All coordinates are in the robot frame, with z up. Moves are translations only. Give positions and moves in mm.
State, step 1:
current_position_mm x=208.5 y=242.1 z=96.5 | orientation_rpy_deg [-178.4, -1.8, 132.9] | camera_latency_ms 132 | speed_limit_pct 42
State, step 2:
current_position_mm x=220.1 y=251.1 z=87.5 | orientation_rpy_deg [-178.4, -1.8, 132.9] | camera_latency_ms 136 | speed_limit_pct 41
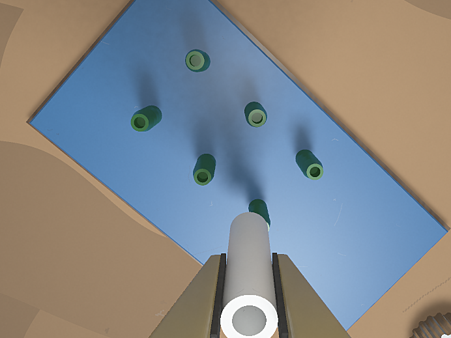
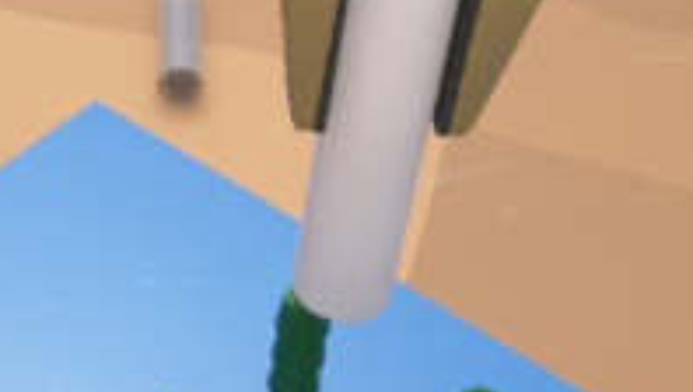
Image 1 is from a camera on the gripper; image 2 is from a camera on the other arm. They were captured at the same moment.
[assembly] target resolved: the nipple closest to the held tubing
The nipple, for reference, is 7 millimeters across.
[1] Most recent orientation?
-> [-178.4, -1.8, 132.9]
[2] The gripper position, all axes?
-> x=220.1 y=251.1 z=87.5
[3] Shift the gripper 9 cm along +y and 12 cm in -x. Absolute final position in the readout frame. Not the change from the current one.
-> x=100.1 y=341.1 z=87.5
